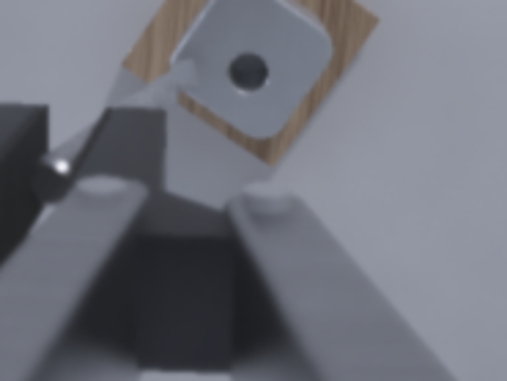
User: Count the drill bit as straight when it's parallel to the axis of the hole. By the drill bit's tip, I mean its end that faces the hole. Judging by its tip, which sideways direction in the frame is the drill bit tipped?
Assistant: Right
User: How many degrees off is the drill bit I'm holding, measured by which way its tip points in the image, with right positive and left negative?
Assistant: 10°
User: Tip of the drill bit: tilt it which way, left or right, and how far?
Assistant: 10° to the left
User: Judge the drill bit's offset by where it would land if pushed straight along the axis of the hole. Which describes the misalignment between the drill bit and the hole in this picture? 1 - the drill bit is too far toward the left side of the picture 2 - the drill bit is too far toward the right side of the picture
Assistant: 1
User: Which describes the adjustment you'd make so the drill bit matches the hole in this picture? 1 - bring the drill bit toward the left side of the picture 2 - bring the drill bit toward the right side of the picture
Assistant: 2
